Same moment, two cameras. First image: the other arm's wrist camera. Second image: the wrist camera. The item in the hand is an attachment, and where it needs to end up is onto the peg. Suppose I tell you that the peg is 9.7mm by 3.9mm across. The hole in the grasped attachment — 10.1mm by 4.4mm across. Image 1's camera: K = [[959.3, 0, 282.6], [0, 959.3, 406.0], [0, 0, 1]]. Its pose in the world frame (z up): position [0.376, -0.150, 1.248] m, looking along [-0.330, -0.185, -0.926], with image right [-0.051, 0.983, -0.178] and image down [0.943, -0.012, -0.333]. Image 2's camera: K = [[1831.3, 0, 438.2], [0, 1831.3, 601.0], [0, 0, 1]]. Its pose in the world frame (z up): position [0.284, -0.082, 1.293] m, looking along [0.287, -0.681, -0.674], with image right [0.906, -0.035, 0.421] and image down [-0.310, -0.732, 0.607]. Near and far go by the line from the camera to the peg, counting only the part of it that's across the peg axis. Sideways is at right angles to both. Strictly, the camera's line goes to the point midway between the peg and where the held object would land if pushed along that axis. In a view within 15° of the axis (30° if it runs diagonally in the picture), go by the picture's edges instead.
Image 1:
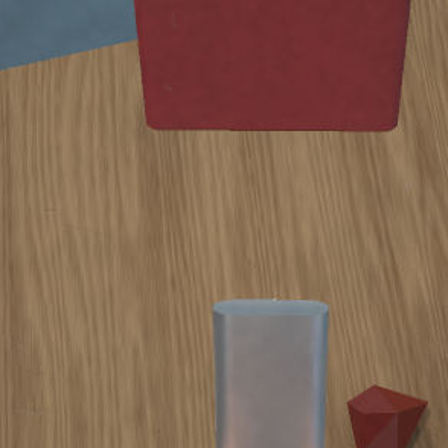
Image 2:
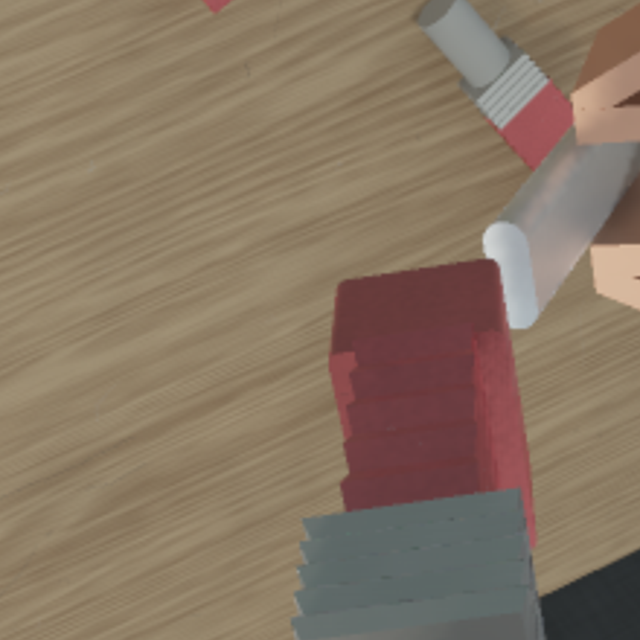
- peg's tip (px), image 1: [270, 307]
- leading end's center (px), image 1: [272, 90]
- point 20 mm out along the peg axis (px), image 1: [271, 51]
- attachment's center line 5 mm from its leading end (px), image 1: [272, 25]
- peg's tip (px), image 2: [510, 276]
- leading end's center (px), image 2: [435, 375]
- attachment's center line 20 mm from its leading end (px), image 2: [435, 512]
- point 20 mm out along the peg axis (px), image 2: [422, 393]
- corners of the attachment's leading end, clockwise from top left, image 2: [334, 279], [498, 254], [531, 465], [378, 487]
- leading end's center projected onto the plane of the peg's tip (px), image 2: [510, 276]
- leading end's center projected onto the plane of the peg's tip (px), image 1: [271, 307]
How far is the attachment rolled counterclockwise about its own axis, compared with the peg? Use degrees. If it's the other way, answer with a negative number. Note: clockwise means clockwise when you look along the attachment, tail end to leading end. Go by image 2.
0
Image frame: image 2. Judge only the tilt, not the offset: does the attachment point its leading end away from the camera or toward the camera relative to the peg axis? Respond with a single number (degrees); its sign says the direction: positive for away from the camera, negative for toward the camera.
15
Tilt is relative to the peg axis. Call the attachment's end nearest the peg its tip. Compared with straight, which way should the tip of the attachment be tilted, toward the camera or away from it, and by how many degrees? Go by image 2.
Toward the camera, 15°
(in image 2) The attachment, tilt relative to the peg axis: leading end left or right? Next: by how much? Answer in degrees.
left, 16°
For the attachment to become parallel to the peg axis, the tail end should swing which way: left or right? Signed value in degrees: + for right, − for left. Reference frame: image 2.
-16
